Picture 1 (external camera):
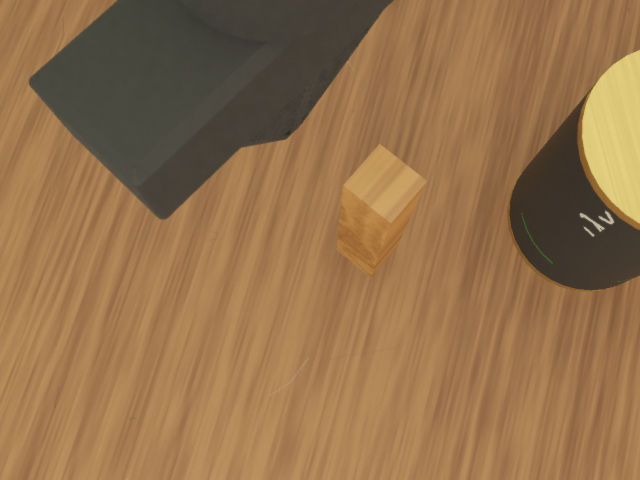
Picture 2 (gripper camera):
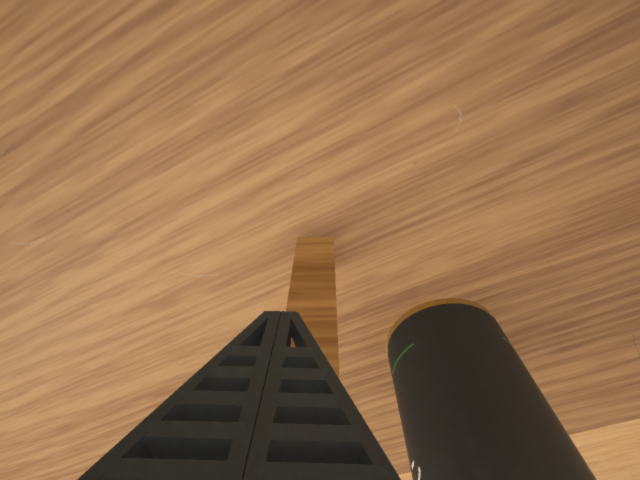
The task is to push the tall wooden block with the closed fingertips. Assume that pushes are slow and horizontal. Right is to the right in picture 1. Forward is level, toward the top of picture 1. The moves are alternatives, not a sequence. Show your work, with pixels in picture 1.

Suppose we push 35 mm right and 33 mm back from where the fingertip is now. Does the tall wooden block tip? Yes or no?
Center of mass: [374, 220]
Path: [288, 127] to [383, 212]
The push is 100 mm up, and the edge of the base is 12 mm past the center of mass.
Tipping takes table friction over about 0.1, and most tables have more.
Answer: Yes

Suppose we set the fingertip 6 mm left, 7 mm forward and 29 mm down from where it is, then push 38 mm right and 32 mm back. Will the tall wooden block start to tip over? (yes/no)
Center of mass: [374, 220]
Path: [277, 138] to [372, 214]
The push is 71 mm up, and the edge of the base is 11 mm past the center of mass.
Tipping takes table friction over about 0.2, and most tables have more.
Answer: yes

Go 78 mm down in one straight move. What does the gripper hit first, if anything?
Path of the gripper's tip: [288, 127] to [295, 189]
Height above the table: 100 mm to 22 mm
Nothing is in the way.
Answer: Nothing
